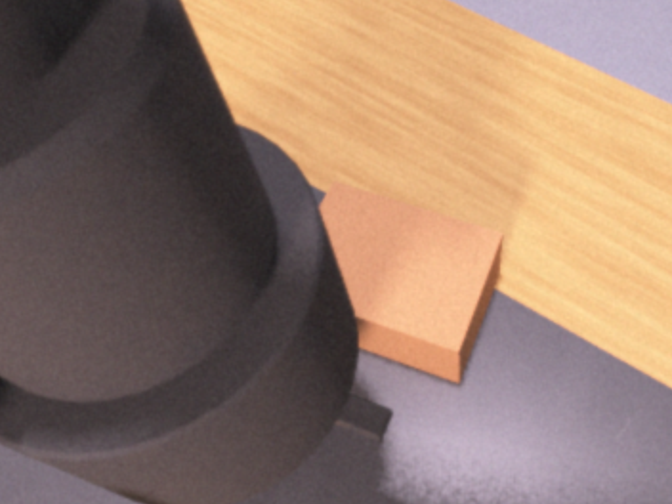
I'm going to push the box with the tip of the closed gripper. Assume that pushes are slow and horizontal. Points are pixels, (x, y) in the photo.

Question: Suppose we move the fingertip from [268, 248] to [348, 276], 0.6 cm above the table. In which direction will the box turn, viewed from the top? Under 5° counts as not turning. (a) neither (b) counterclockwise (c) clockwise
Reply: a

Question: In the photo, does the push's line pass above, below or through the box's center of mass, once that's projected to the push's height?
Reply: Through it

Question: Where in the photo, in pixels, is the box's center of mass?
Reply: [395, 280]

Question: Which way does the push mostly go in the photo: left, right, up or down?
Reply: right
